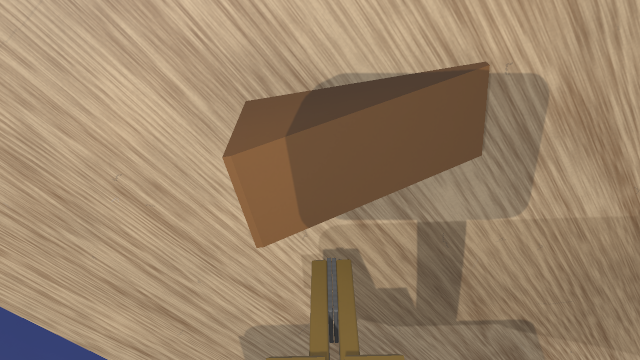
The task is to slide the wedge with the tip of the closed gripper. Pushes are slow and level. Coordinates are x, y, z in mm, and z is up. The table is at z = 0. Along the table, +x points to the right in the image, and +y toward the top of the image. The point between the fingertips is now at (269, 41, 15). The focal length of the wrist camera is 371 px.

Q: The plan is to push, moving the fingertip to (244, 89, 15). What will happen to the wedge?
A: It slides, and turns clockwise by about 40° (seen from above).
